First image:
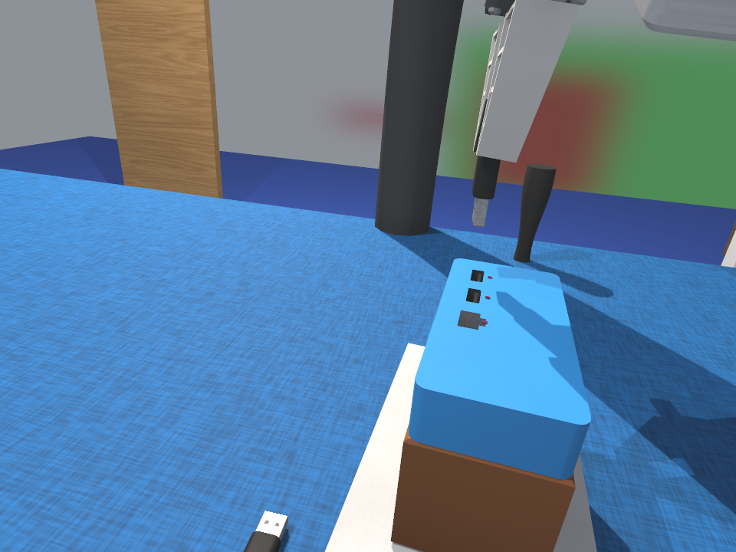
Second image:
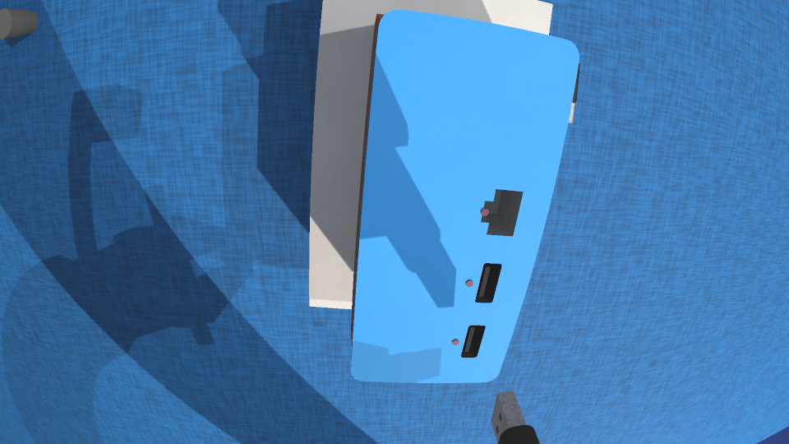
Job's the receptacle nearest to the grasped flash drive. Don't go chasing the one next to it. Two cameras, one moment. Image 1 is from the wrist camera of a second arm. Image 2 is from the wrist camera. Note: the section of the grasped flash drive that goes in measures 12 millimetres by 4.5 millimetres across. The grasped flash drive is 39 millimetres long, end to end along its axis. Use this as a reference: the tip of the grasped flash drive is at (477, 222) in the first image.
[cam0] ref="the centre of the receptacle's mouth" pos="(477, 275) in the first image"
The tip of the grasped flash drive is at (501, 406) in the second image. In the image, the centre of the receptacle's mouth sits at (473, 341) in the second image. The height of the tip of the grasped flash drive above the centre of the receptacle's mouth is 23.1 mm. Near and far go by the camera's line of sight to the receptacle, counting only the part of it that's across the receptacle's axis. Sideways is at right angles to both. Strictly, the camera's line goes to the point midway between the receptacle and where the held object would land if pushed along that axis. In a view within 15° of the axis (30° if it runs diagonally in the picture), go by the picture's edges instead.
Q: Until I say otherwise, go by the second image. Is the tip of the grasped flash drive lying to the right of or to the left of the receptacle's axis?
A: right

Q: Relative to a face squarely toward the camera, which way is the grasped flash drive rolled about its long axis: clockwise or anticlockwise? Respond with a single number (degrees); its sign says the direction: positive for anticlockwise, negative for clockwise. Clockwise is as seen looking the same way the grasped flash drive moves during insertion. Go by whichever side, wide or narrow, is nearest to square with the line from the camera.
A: -20

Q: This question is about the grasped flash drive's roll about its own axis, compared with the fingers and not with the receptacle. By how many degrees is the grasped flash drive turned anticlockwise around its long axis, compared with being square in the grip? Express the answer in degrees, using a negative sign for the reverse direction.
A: 0

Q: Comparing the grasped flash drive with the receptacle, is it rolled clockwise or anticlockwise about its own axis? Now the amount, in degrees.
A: anticlockwise, 7°

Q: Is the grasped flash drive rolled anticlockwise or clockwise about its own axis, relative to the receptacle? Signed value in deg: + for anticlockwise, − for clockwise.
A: 7

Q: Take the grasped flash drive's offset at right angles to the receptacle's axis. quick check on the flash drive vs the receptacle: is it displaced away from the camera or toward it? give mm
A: away from the camera, 4.6 mm
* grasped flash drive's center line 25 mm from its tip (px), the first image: (487, 163)
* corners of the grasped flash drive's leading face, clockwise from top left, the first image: (471, 217), (482, 218), (484, 227), (473, 226)
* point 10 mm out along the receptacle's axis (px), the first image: (481, 254)
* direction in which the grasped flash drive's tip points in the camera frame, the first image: [-0.06, 0.91, 0.42]
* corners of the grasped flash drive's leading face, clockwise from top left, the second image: (497, 392), (513, 390), (506, 418), (490, 421)
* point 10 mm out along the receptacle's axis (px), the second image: (480, 364)
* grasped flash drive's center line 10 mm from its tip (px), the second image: (511, 435)
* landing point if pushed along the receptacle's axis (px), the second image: (482, 349)
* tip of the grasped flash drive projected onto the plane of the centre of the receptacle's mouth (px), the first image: (469, 271)
